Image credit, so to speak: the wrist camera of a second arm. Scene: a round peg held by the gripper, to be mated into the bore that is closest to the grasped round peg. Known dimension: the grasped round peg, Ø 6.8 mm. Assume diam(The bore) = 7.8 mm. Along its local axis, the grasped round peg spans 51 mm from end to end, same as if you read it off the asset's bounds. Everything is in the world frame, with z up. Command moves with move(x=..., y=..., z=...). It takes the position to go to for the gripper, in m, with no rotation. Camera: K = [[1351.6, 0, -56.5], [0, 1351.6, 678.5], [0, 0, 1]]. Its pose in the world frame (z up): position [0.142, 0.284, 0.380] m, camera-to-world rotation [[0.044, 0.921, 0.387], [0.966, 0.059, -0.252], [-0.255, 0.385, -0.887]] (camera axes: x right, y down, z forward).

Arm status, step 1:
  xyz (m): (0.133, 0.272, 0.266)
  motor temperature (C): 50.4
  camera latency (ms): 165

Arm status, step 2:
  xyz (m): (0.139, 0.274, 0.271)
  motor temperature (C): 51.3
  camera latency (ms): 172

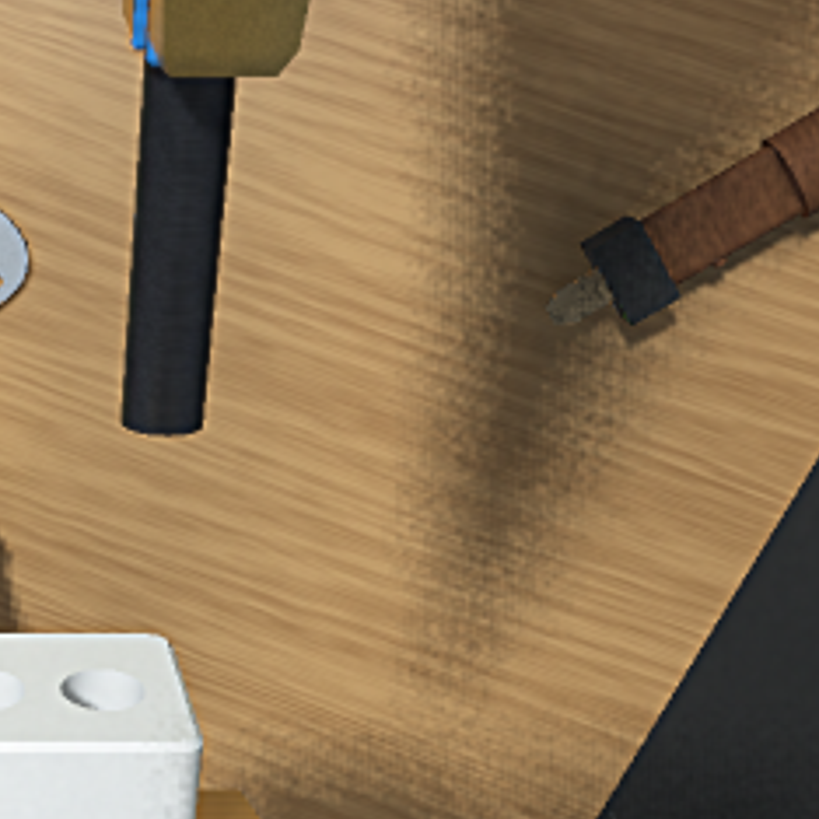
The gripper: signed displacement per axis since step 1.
(0.006, 0.002, 0.005)
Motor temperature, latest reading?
51.3 C
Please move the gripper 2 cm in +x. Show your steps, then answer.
Now at (0.139, 0.274, 0.271)
Move by (0.020, 0.000, 0.000)
x: 0.139 + 0.020 = 0.159
y: 0.274 + 0.000 = 0.274
z: 0.271 + 0.000 = 0.271
Answer: move(x=0.159, y=0.274, z=0.271)
